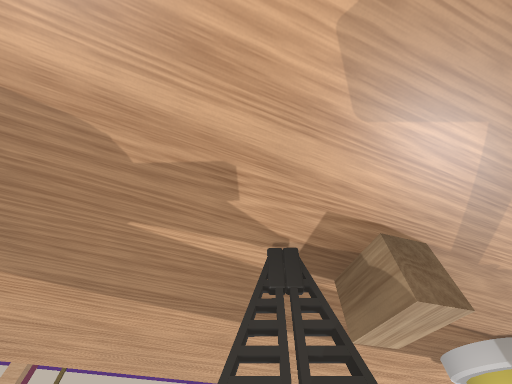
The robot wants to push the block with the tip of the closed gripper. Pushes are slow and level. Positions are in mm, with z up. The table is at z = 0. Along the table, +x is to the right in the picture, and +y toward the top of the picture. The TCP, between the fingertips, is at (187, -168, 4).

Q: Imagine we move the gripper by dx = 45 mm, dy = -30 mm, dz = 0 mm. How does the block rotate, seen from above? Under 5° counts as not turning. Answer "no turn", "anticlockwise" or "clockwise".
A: anticlockwise

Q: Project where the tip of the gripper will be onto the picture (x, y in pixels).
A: (351, 281)

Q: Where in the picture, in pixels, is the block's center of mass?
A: (389, 292)

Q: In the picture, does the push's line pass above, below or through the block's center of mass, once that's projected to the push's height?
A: Below it
